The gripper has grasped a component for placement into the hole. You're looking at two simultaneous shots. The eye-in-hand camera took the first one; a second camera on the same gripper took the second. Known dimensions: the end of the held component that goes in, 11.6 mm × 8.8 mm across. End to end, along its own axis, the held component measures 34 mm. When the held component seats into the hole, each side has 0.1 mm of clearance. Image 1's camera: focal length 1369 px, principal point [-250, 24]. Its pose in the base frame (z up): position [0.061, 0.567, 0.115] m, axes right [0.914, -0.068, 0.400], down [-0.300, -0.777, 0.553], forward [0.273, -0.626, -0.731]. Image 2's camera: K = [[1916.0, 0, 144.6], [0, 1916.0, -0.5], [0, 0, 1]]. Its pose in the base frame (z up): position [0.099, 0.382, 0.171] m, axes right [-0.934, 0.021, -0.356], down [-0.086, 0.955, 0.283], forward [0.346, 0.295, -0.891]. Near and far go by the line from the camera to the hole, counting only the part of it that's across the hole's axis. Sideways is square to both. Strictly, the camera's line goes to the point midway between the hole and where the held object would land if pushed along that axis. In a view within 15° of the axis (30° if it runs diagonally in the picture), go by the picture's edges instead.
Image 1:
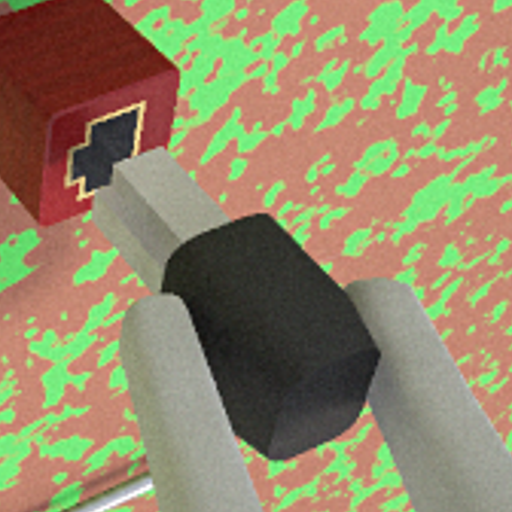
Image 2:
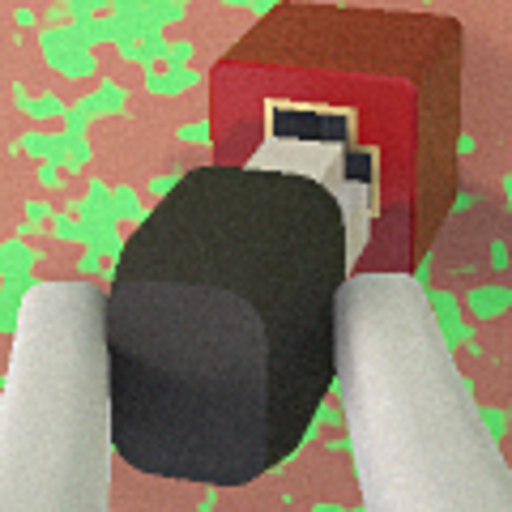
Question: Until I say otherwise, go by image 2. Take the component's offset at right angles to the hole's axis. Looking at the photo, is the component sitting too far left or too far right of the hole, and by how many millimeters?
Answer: Too far right, 1.5 mm
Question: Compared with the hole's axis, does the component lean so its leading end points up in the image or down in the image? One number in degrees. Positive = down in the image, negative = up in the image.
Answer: 0
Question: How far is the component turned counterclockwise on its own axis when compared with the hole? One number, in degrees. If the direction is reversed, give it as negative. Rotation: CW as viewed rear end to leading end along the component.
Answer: 0
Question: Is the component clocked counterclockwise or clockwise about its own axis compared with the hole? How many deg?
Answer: 0°
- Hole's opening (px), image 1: [110, 151]
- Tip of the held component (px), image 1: [131, 188]
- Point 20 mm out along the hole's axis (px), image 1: [217, 262]
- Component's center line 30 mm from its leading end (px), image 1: [300, 380]
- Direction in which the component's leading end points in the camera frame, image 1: [-0.37, -0.57, 0.73]
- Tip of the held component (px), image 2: [306, 203]
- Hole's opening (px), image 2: [310, 173]
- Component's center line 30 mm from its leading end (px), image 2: [200, 361]
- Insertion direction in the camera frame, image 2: [0.36, -0.28, 0.89]
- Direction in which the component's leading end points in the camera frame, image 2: [0.33, -0.28, 0.90]
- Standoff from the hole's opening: 6.3 mm
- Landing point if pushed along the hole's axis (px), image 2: [326, 176]
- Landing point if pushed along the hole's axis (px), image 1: [100, 155]
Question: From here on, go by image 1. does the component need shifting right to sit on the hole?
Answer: yes
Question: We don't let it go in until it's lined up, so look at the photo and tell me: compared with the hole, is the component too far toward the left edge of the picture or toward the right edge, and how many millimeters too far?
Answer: Toward the left edge, 1.3 mm
